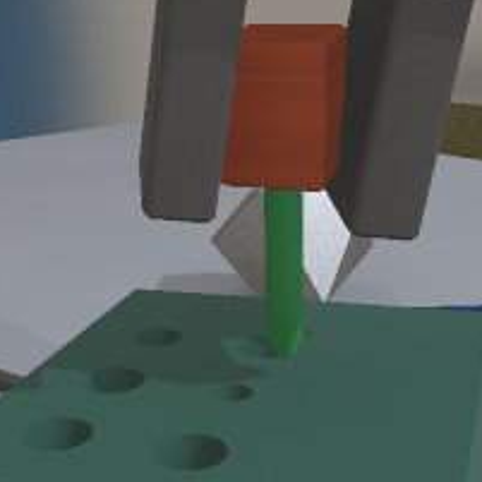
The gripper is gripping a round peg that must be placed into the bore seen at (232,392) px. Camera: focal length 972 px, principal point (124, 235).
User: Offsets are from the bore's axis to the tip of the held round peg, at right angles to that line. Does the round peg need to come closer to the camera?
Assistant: Yes.
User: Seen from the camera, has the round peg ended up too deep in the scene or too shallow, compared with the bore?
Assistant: Too deep
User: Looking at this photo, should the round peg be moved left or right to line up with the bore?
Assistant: It should be moved left.
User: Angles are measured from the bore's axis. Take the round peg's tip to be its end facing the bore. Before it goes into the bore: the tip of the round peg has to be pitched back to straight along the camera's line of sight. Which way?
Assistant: Toward the lens
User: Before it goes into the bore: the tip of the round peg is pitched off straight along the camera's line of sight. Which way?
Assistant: Away from the lens
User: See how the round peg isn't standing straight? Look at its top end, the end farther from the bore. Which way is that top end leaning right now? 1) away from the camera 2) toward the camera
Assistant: 2
